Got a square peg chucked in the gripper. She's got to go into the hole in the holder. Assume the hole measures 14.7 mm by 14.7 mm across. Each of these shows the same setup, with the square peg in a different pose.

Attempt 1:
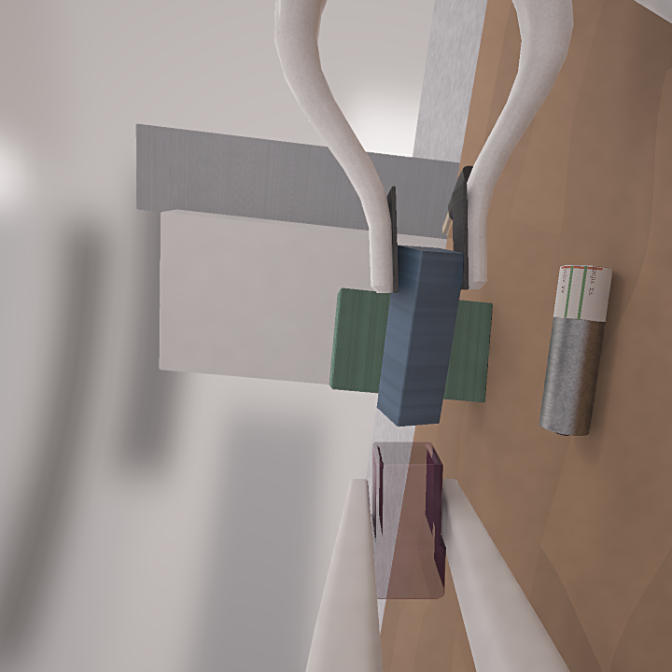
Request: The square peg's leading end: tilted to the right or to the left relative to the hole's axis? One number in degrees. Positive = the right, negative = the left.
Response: -6
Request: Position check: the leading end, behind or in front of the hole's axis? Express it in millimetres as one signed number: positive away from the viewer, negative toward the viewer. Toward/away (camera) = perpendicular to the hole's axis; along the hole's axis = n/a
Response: -1.7
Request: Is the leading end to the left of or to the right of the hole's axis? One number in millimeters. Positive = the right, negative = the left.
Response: 0.2
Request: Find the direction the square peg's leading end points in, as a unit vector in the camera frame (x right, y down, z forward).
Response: [-0.10, 0.96, 0.25]
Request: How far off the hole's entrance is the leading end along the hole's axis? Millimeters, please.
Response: 12.2 mm

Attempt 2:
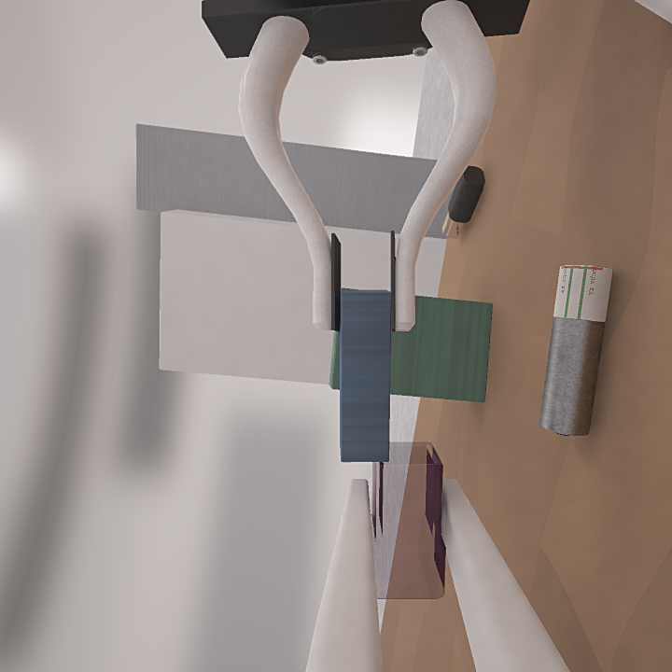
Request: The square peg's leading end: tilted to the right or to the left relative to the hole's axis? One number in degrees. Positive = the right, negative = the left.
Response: 0
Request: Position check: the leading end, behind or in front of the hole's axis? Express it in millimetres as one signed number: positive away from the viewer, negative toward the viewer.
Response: -1.7
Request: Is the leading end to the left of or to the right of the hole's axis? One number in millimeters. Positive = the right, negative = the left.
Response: -12.6
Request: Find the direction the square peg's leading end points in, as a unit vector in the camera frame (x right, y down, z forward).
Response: [0.00, 0.99, 0.14]
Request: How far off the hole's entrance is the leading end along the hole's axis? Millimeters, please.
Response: 0.1 mm

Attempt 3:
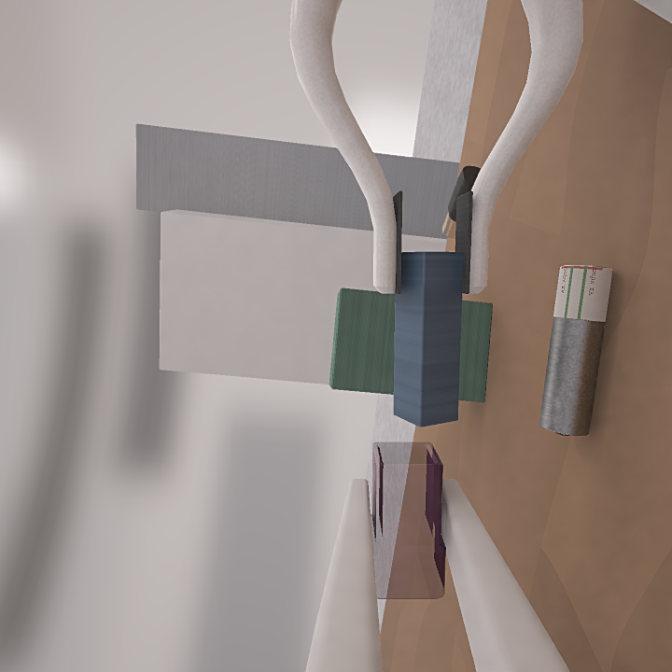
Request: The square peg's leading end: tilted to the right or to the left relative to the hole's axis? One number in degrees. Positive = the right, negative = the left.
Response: 0
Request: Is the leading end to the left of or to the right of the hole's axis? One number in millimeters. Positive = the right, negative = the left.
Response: 5.3
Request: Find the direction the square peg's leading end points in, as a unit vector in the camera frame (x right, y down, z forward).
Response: [0.00, 0.99, 0.14]
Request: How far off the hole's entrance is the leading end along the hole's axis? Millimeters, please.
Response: 11.0 mm

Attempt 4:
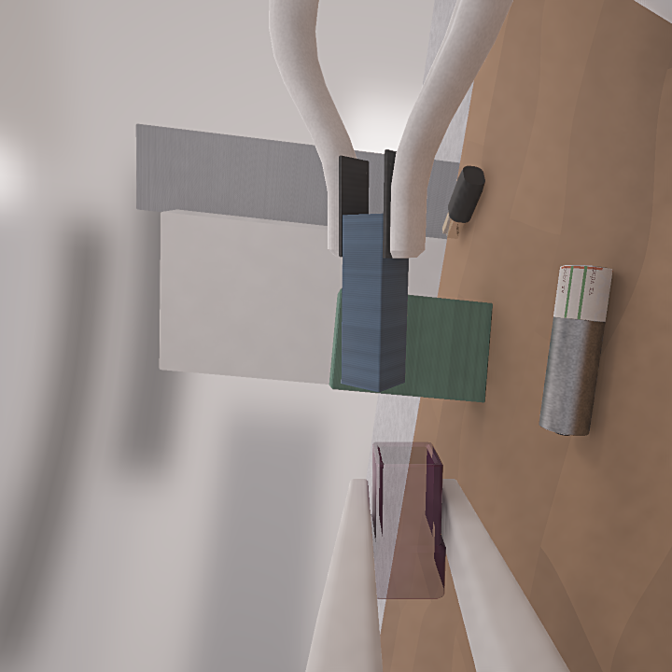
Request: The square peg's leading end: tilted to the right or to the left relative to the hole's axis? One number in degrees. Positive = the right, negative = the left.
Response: -1
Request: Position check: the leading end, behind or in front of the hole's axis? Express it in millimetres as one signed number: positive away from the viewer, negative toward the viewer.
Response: 0.1
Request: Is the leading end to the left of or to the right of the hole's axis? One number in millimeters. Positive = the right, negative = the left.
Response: -9.9
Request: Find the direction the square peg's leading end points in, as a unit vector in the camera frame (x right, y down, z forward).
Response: [-0.01, 0.98, 0.18]
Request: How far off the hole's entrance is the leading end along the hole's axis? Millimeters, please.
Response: 21.1 mm

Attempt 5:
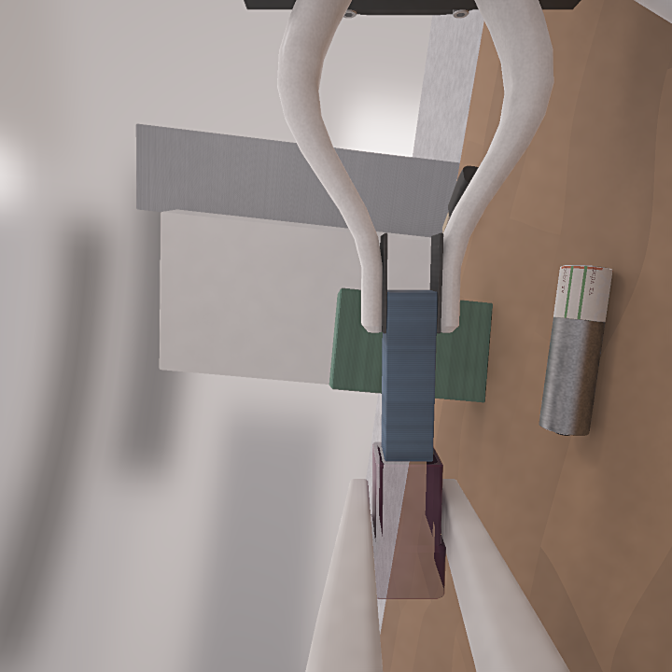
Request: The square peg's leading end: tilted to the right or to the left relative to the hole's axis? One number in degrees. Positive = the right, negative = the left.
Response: 0
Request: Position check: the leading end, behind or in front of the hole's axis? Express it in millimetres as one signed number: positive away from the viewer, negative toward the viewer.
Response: 0.0
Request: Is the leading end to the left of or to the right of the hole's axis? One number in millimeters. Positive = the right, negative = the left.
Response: 0.0
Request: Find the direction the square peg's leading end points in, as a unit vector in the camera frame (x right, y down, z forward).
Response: [0.00, 0.99, 0.14]
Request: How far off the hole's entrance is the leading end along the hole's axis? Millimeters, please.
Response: 0.2 mm

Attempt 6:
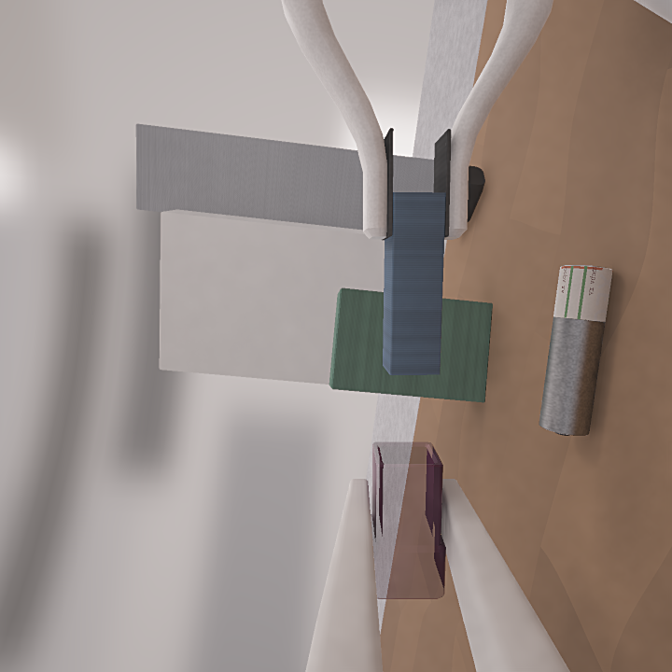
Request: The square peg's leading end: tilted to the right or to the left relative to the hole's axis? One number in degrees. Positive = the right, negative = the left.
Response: 0
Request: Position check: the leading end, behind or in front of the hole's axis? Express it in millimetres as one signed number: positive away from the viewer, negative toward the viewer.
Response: -3.1
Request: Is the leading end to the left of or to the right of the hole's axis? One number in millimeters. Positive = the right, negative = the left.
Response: 0.7
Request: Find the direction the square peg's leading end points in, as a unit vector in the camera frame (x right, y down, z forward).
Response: [0.00, 0.99, 0.15]
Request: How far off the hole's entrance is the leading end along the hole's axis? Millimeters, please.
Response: 26.0 mm
